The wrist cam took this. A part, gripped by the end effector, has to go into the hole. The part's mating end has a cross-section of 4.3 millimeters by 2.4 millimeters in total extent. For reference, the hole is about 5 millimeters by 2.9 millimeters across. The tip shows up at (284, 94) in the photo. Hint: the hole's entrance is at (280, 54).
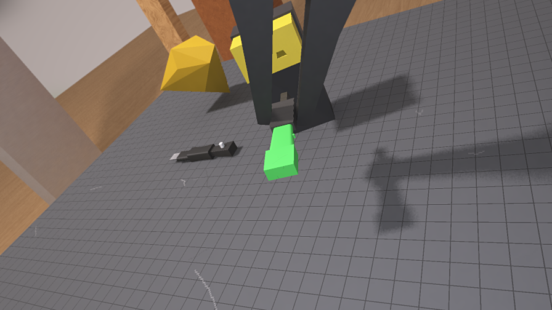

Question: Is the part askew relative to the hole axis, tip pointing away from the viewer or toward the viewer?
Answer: toward

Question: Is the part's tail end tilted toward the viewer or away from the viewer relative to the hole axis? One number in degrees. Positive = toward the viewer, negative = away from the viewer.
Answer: -4.4

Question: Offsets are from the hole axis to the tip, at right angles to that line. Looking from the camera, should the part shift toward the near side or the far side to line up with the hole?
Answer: Near side

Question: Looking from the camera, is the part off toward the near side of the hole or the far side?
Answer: Far side

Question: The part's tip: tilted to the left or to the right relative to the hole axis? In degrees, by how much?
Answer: right, 2.7°

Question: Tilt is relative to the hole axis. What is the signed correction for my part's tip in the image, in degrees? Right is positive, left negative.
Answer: -2.7°

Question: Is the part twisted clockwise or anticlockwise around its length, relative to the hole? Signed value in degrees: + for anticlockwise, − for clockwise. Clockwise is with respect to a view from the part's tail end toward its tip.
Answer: -4.5
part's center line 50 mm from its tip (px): (280, 171)
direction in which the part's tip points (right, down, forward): [0.04, -0.65, 0.76]
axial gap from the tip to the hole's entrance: 25.0 mm
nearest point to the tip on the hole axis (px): (281, 75)
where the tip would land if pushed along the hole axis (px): (283, 72)
